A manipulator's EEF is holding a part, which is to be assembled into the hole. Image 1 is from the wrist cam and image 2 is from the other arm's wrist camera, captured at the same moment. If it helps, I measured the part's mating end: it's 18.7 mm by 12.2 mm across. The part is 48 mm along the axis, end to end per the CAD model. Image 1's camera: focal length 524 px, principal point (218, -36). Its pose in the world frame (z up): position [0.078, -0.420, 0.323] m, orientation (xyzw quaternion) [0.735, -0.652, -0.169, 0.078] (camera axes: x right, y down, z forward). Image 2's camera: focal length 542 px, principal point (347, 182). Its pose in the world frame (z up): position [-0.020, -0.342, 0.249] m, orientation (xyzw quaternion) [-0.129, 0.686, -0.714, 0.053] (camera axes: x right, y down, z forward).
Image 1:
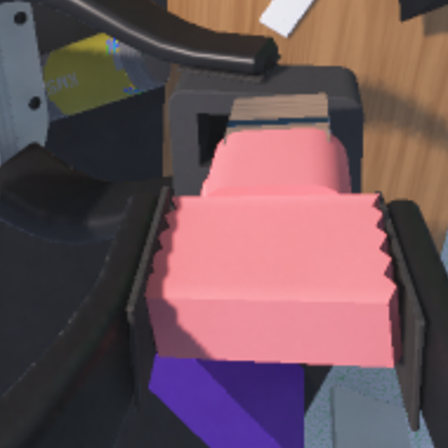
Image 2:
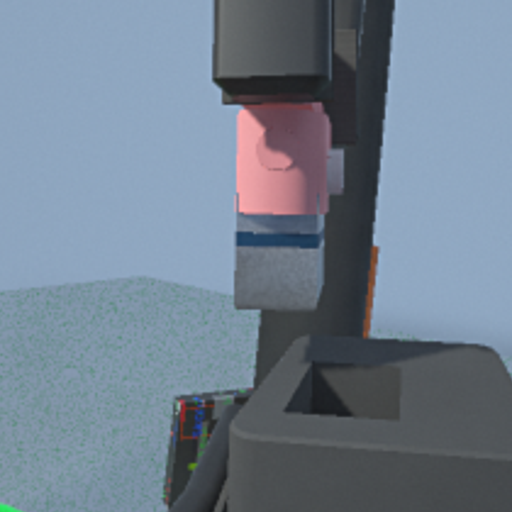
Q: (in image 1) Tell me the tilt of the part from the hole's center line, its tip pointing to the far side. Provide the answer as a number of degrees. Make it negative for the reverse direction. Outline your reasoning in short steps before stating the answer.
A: If it were straight, the part would be seen about 31° from end-on
It's seen about 31° from end-on
Its rear end leans 31 - 31 = 0°
=> 0
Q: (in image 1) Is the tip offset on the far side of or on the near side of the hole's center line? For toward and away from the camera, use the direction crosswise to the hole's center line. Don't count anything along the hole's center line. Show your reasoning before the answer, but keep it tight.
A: Image 1: tip at (283, 121), hole at (242, 143)
Image 2: tip at (282, 298), hole at (349, 386)
Let g be the gap along the axis, d the offset away from image 1's camera, and s the offset to the right in image 1
s ≈ 8.3 mm
In image 1 it looks -6.2 mm out along the axis: 0.56 g + 0.83 d - 0.05 s = -6.2
In image 2 it looks 13.3 mm out along the axis: 0.94 g - 0.08 d + 0.32 s = 13.3
Solving: g = 10.1 mm, d = -13.8 mm
=> near side
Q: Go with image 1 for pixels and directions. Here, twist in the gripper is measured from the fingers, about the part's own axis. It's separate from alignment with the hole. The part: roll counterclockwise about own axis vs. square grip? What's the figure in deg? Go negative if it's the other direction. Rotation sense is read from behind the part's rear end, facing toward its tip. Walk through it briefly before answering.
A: Across its tip, its midline runs from (241, 122) to (327, 119)
Square in the fingers, that would run from (241, 118) to (327, 123)
So it's rolled about 6° counterclockwise
=> +6
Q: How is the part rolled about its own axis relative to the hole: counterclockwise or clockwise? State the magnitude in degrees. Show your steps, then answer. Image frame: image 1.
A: Across its tip, its midline runs from (241, 122) to (327, 119)
Matched to the hole, that would run from (241, 118) to (327, 123)
So it's rolled about 6° counterclockwise
=> counterclockwise, 6°
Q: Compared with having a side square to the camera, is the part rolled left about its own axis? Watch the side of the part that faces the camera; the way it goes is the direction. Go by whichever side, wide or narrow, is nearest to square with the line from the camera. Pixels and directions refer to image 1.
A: yes
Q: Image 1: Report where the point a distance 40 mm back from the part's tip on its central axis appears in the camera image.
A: (270, 280)
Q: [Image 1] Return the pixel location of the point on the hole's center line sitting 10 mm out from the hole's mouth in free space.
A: (236, 169)
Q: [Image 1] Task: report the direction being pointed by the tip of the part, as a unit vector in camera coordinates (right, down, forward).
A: [0.16, -0.25, 0.95]
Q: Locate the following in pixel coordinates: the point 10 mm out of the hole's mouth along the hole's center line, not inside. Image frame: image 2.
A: (351, 316)
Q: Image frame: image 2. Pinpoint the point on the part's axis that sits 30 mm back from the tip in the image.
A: (287, 117)
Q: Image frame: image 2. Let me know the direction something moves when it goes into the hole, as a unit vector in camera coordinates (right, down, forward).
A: [-0.03, 1.00, -0.02]
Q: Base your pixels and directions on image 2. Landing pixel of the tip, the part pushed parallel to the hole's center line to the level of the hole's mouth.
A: (280, 360)
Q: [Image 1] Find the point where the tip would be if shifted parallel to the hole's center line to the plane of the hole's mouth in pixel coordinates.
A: (285, 97)
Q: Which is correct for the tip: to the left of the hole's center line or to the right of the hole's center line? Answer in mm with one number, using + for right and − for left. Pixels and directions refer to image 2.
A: -10.6
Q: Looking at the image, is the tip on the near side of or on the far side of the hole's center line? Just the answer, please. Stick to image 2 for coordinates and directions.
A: far side
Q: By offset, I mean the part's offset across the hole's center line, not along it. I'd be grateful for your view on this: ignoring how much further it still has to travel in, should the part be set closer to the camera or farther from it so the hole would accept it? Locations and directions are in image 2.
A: closer
